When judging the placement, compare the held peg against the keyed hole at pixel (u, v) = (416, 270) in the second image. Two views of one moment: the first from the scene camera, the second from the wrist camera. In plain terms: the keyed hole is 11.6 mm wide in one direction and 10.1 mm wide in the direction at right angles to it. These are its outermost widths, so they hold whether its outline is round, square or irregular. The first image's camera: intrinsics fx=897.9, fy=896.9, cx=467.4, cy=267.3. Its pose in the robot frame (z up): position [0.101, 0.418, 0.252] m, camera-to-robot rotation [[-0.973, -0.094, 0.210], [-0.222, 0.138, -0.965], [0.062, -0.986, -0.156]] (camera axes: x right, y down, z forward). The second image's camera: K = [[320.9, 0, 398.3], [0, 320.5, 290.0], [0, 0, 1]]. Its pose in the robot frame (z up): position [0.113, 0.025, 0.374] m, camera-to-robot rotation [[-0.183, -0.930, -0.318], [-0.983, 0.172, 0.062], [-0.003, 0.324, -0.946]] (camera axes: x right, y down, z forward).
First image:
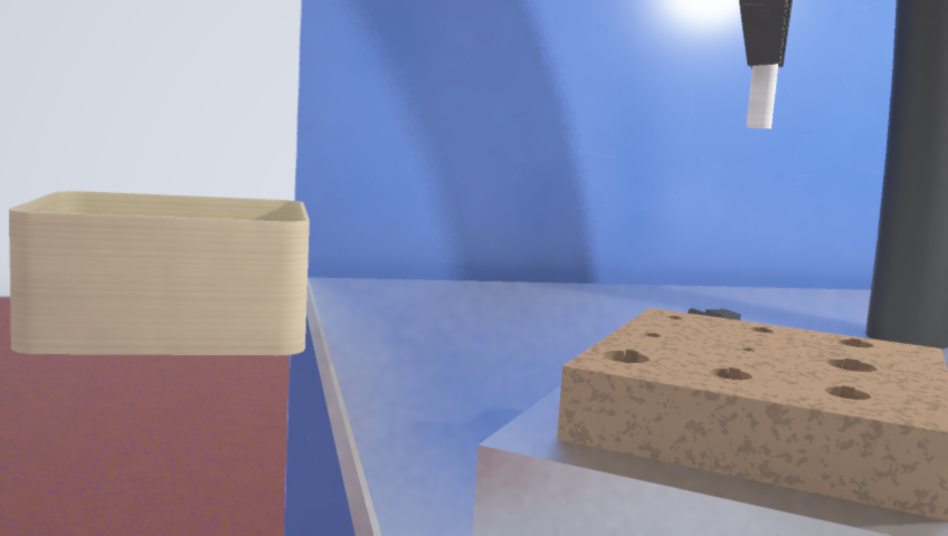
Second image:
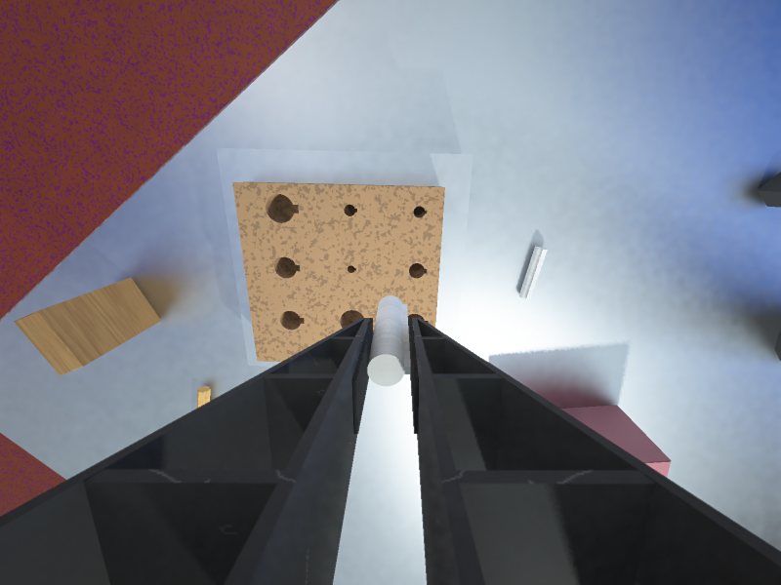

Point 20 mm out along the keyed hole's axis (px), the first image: (766, 283)
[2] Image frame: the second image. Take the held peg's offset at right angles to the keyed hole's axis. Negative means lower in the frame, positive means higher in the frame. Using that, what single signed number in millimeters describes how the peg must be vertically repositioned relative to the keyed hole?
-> -9 mm
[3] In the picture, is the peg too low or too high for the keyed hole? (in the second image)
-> It's too high in the picture.
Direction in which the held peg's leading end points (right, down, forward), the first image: [-0.06, 0.99, 0.16]
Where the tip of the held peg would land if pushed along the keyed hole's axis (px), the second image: (394, 257)
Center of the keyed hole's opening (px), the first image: (761, 330)
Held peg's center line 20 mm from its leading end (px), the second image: (388, 330)
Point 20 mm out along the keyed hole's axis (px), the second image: (418, 280)
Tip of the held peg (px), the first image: (758, 127)
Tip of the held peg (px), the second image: (390, 307)
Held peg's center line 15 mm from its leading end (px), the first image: (762, 89)
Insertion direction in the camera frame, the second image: [0.00, -0.32, 0.95]
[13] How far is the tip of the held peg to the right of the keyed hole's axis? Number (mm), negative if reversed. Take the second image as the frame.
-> -14
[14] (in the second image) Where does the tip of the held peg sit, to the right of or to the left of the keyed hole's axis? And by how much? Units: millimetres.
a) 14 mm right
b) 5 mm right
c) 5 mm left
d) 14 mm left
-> d
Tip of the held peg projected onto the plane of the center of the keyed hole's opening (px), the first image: (735, 333)
